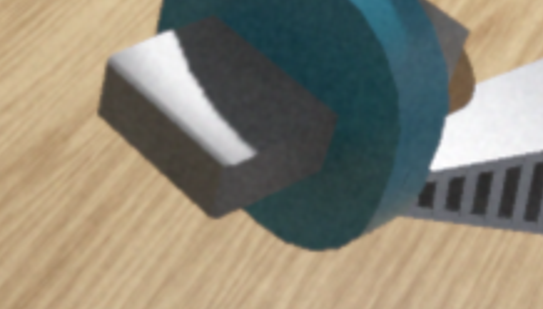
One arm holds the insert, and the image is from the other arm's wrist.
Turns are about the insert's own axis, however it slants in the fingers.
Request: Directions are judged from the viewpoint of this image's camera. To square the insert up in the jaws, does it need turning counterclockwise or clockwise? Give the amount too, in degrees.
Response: 12° counterclockwise
